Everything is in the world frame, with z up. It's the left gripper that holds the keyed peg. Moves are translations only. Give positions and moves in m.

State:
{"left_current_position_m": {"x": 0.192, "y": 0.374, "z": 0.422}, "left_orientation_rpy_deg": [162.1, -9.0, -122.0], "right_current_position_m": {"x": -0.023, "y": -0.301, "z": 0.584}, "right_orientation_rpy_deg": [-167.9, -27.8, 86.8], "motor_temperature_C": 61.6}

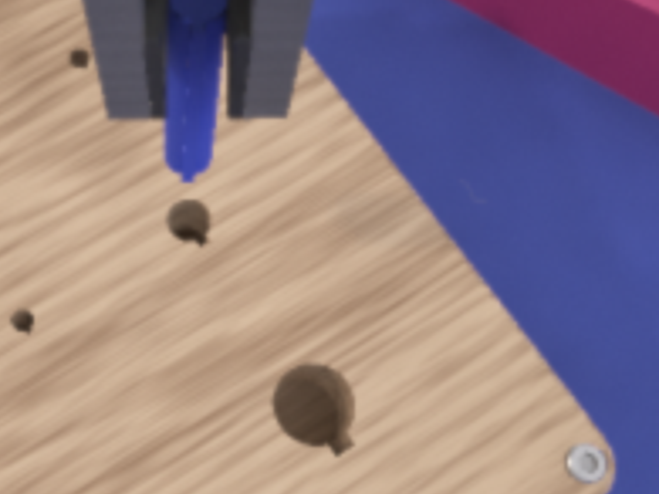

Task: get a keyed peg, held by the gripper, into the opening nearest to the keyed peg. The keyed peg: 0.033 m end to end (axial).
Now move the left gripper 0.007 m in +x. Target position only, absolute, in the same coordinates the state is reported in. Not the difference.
{"x": 0.199, "y": 0.374, "z": 0.422}
